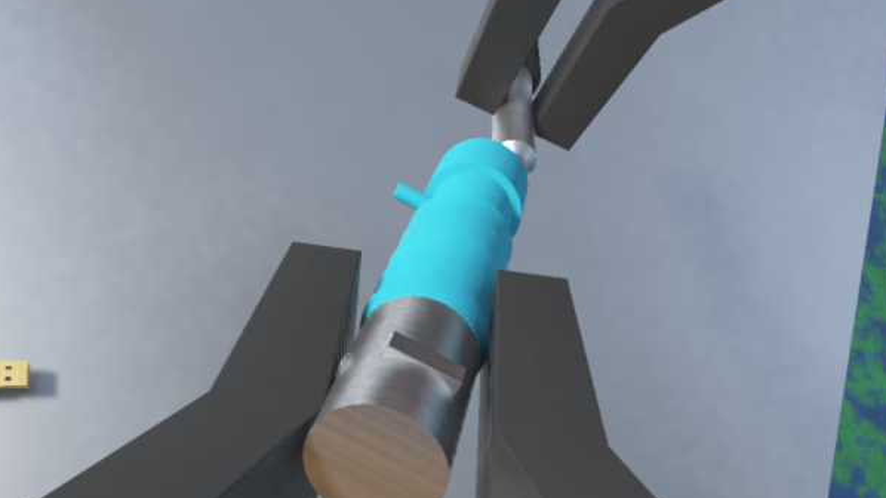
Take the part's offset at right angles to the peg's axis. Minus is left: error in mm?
-5 mm

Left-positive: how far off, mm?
5 mm

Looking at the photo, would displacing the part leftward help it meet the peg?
No

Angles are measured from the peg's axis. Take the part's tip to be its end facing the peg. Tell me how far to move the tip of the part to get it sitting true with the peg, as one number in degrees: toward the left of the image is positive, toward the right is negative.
6°

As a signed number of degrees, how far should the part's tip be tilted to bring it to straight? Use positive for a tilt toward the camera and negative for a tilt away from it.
+8°

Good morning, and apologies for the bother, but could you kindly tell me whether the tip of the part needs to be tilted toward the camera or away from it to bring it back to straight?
Toward

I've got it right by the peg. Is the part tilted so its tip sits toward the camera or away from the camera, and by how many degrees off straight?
Tip away from the camera, 8°
